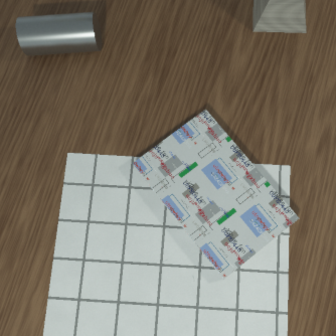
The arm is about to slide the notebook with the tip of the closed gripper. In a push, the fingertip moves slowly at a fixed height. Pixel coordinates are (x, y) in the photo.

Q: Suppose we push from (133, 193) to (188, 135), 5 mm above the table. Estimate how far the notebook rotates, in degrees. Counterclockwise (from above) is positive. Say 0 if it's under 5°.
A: -38
